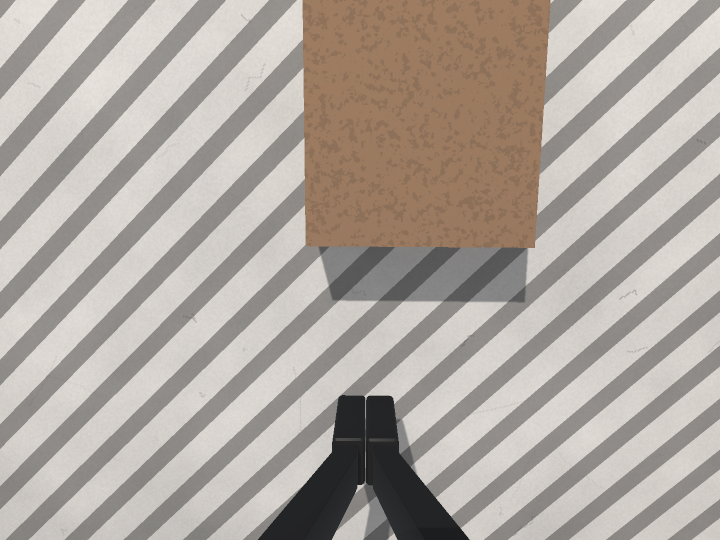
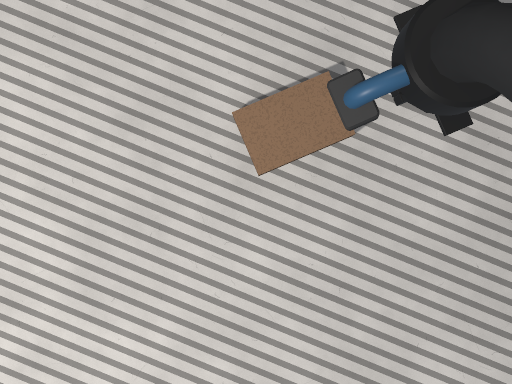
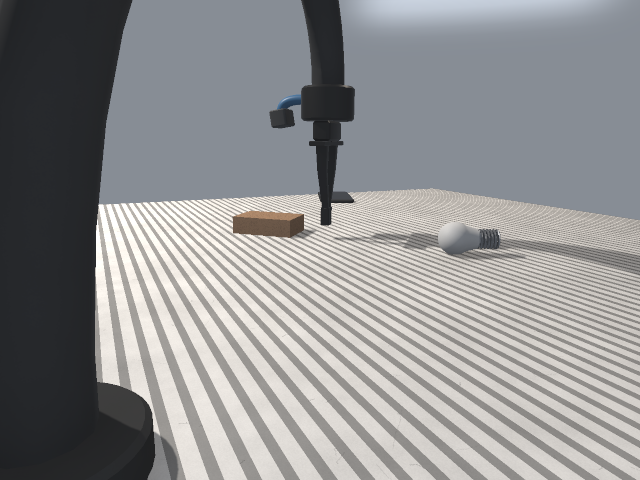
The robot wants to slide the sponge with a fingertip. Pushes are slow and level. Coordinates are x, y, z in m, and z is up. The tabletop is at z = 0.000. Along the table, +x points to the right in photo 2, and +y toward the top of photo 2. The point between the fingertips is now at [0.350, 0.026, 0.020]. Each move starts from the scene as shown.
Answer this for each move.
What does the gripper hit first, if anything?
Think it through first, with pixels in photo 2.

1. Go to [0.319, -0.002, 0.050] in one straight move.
Path of the gripper's tip: [399, 95] to [369, 123]
Height above the table: 0.020 m to 0.050 m
Nothing is in the way.
Answer: Nothing

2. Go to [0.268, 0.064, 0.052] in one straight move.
Path of the gripper's tip: [399, 95] to [309, 43]
Height above the table: 0.020 m to 0.052 m
Nothing is in the way.
Answer: Nothing

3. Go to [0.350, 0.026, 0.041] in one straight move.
Path of the gripper's tip: [399, 95] to [404, 91]
Height above the table: 0.020 m to 0.041 m
Nothing is in the way.
Answer: Nothing
